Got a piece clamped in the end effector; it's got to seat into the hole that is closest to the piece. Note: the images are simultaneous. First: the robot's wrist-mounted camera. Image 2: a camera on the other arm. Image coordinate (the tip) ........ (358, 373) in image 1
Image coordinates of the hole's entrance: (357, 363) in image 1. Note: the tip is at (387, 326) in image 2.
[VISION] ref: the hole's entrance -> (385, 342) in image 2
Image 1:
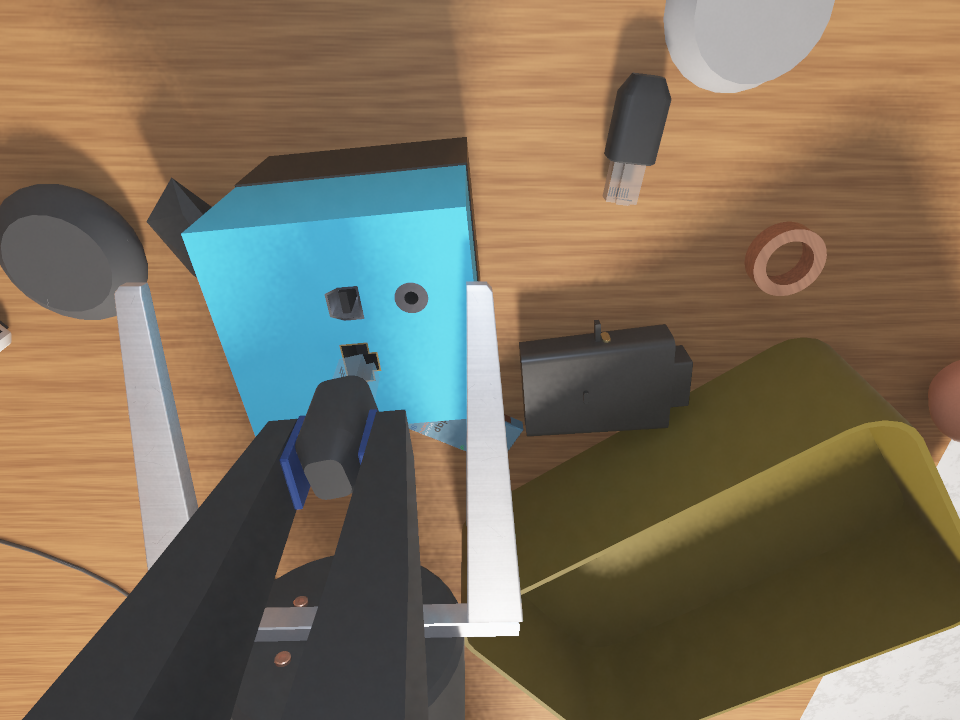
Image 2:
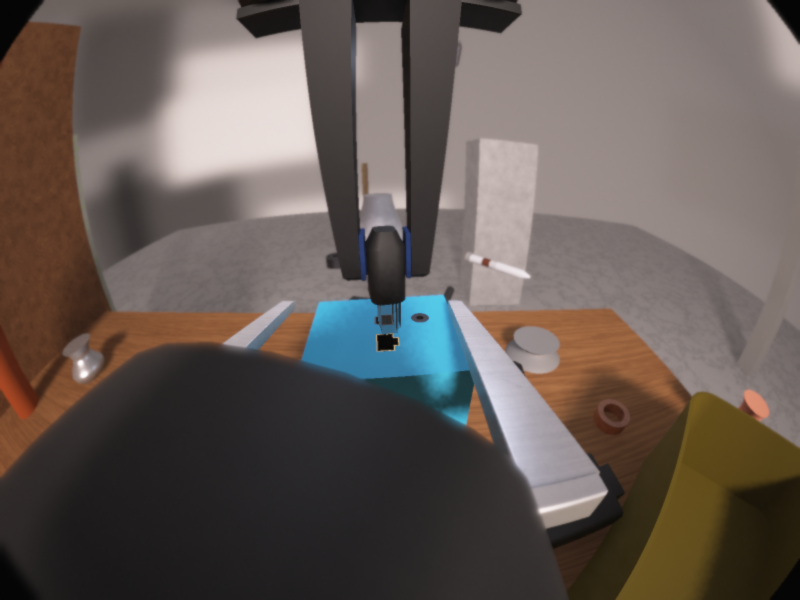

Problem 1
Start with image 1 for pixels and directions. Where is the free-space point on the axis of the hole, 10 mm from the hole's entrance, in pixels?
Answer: (352, 382)
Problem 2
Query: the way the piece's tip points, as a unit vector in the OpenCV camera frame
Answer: [-0.03, -0.51, 0.86]
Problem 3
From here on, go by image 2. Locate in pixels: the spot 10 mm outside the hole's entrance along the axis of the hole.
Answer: (384, 323)
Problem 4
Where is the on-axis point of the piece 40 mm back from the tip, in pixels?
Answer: (384, 236)
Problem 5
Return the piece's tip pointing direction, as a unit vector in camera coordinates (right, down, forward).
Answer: [0.00, 0.89, 0.46]
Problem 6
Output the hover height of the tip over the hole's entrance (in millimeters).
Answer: 7.4 mm
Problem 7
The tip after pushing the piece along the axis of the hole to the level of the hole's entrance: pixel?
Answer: (388, 340)
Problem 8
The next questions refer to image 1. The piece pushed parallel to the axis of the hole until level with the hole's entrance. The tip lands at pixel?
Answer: (361, 359)
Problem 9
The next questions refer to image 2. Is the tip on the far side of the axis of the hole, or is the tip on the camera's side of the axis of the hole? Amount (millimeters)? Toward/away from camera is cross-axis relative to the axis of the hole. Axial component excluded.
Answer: far side, 1.1 mm
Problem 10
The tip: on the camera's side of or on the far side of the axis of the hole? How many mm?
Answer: far side, 1.1 mm
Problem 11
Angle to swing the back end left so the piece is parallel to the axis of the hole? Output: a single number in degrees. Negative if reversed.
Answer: 1
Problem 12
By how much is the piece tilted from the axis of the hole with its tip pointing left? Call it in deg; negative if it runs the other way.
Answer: 1
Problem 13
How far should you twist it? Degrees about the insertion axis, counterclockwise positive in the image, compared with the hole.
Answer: -8
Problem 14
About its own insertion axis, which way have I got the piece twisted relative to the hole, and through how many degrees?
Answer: Counterclockwise, through 8 degrees.
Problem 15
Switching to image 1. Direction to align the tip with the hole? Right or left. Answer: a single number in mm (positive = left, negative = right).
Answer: 0.8
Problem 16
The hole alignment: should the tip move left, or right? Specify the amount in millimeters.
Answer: left, 0.8 mm
